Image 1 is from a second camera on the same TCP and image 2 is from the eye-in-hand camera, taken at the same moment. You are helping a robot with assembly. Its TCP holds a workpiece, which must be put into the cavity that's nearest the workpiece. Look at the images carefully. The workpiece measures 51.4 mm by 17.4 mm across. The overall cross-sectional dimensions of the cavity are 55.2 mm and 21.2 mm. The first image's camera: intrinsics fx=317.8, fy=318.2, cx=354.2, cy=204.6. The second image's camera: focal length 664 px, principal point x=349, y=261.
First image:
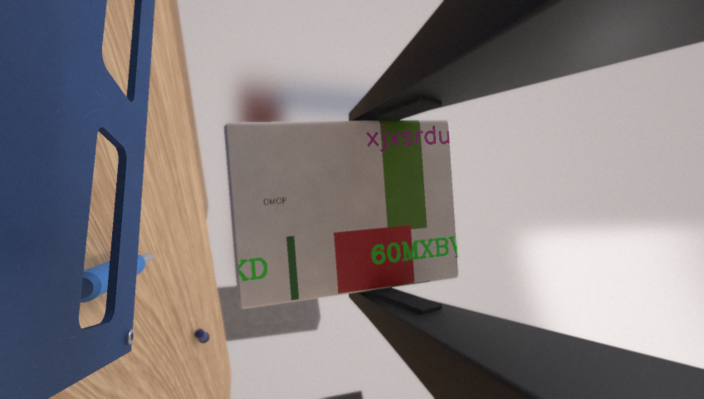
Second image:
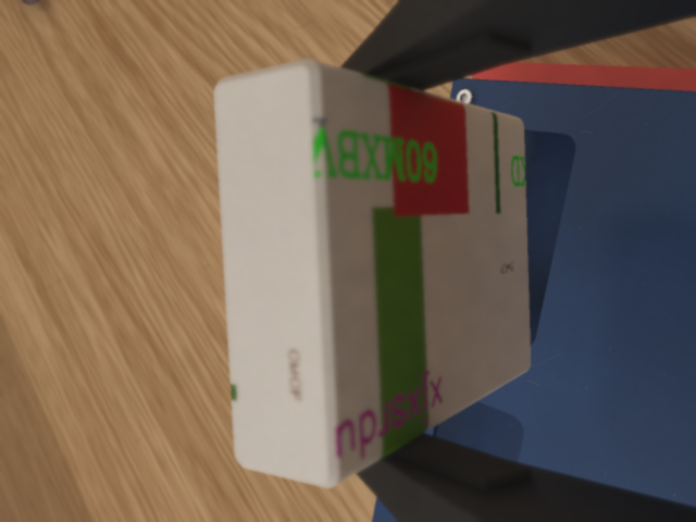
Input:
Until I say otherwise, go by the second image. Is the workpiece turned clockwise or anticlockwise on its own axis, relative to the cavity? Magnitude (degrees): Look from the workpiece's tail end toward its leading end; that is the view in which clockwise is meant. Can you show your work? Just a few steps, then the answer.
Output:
Across its leading end, its midline runs from x=484, y=126 to x=492, y=364
Matched to the cavity, that would run from x=509, y=125 to x=468, y=359
So it's rolled about 13° anticlockwise
Answer: anticlockwise, 13 degrees
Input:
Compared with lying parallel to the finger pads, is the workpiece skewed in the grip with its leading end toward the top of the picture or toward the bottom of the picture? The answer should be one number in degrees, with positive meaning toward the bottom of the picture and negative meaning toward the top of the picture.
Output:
-4
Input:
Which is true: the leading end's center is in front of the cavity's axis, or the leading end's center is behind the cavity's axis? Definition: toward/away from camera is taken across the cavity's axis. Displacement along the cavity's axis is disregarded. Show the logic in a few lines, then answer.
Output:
The second image: leading end at x=488, y=246, cavity at x=516, y=237
The first image: leading end at x=234, y=215, cavity at x=106, y=226
Let g be the gap along the axis, d the offset away from the second image's camera, and s the offset downward in the second image
s ≈ 2.2 mm
In the second image it looks 5.5 mm out along the axis: 0.41 g + 0.91 d - 0.01 s = 5.5
In the first image it looks 29.8 mm out along the axis: 0.93 g + 0.35 d = 29.8
Solving: g = 35.8 mm, d = -10.1 mm
Answer: in front
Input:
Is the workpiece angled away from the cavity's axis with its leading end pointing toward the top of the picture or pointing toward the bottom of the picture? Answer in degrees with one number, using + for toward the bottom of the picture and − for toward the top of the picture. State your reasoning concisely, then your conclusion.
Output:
Leading end at x=488, y=246
50 mm back along its center line: x=350, y=266
If it were straight, that would be at x=333, y=243
The difference has a component of 22.0 px toward the bottom of the picture
At about 6.79 px/mm, that's 22.0 / 6.79 = 3.2 mm
Its tail end leans asin(3.2 / 50) = 4° that way, so its leading end points toward the top of the picture
Answer: -4
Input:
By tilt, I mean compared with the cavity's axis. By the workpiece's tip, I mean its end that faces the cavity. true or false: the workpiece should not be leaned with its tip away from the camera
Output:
true
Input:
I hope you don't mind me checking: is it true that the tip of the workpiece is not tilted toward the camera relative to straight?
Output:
Yes
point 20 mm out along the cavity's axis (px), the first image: x=182, y=224
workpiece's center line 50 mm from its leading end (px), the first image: x=393, y=203
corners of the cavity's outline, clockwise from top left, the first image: x=98, y=122, x=127, y=150, x=113, y=321, x=77, y=332
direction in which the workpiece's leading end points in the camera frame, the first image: [-0.97, 0.08, -0.24]
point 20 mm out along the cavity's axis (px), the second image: x=480, y=236
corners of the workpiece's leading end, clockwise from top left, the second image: x=449, y=130, x=520, y=121, x=528, y=367, x=458, y=361
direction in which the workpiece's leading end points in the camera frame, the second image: [0.57, -0.08, 0.82]
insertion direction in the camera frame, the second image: [0.62, -0.01, 0.78]
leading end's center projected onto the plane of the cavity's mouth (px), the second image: x=553, y=248
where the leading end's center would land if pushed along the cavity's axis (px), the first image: x=89, y=218
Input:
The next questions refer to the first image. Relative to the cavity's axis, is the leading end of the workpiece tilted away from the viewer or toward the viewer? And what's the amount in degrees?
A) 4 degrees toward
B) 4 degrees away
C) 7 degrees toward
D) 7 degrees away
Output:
B
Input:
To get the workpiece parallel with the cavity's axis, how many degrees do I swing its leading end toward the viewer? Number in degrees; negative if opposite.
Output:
4
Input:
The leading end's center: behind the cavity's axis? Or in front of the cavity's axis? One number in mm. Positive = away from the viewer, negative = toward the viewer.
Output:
-10.1
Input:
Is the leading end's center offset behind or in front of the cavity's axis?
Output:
in front
